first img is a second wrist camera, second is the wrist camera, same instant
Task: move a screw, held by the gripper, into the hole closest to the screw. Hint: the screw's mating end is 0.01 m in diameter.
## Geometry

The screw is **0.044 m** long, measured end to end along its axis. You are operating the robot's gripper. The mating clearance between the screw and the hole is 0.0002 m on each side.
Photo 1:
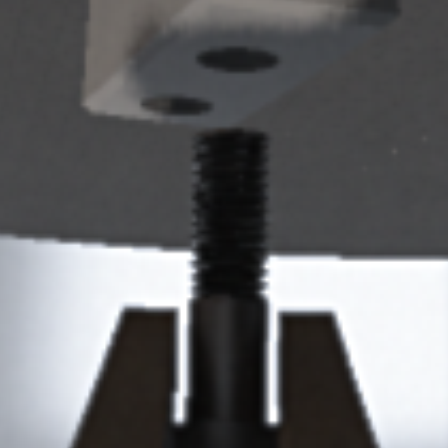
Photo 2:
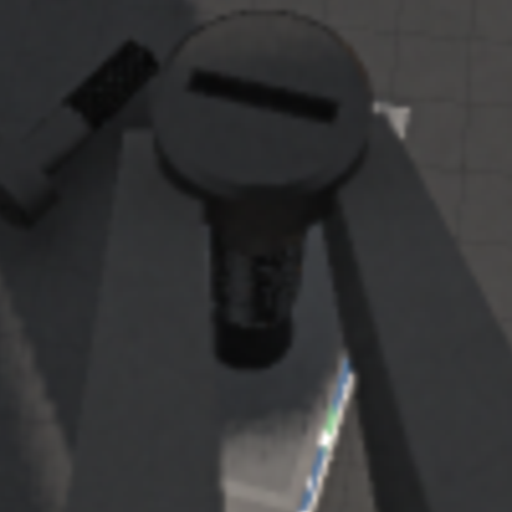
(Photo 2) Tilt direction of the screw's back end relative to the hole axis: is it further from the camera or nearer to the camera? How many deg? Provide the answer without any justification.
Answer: 0 degrees

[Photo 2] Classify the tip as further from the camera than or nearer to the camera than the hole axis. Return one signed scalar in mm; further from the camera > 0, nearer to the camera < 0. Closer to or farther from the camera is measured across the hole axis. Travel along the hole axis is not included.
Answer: 1.3

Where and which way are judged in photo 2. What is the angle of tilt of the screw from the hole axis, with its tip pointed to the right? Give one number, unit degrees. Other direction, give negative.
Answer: 0
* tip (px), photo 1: (232, 137)
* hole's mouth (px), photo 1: (238, 60)
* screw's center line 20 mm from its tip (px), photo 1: (228, 297)
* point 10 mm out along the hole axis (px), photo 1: (236, 137)
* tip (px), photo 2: (254, 289)
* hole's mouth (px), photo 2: (249, 330)
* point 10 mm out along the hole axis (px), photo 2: (250, 299)
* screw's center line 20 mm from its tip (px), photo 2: (258, 214)
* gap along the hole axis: 9.7 mm
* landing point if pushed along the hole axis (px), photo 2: (252, 320)
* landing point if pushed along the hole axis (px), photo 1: (234, 63)
